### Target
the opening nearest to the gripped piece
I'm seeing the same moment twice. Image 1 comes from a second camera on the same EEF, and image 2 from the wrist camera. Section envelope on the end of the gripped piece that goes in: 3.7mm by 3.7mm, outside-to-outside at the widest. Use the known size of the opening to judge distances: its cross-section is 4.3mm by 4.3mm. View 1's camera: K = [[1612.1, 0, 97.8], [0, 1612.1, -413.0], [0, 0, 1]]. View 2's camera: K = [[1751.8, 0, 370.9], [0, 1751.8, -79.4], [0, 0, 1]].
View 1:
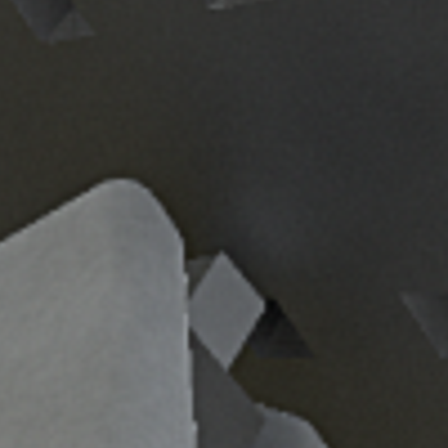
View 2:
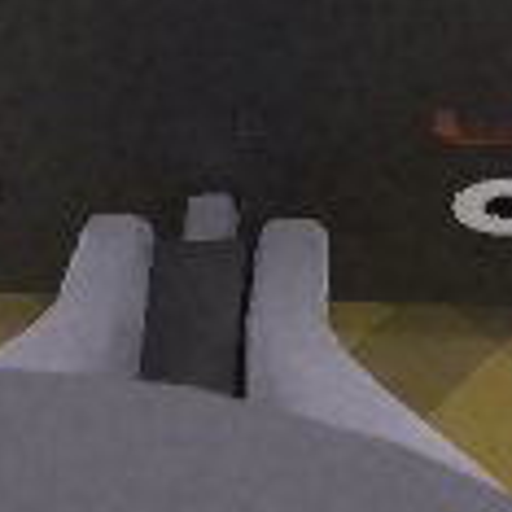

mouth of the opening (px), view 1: (266, 329)
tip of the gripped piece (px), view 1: (223, 282)
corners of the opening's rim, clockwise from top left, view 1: (218, 300), (275, 298), (316, 359), (259, 358)
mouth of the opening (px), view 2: (262, 199)
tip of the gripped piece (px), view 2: (213, 205)
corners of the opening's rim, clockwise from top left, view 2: (237, 186), (285, 188), (285, 212), (239, 211)
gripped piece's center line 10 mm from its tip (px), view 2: (203, 306)
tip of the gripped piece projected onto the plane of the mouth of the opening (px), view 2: (214, 195)
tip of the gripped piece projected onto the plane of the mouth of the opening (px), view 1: (231, 268)

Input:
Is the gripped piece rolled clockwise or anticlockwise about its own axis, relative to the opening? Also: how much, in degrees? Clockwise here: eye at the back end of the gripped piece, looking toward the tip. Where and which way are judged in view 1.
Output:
Unclear from this view: somewhere between 5.0° anticlockwise and 34.0° anticlockwise. A closer look or another angle would help.

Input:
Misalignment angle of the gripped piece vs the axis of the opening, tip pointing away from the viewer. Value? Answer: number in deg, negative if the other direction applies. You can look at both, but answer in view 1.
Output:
-0.6

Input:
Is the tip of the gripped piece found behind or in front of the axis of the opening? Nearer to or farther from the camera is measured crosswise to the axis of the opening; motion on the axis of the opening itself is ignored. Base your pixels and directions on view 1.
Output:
in front

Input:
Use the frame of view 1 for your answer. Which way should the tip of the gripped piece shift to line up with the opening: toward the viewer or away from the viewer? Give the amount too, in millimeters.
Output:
2.9 mm away

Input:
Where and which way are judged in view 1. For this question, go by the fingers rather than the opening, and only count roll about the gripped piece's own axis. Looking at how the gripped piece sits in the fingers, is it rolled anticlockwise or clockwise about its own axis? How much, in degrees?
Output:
Can't tell exactly from this view: somewhere between 13.0° clockwise and 16.0° anticlockwise. A closer look or another angle would help.
